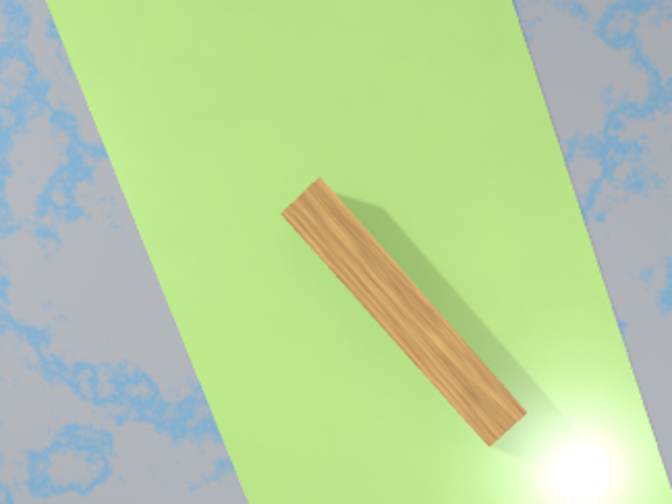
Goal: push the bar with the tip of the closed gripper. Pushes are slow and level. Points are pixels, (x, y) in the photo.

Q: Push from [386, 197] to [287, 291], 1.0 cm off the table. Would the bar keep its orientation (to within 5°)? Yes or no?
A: No
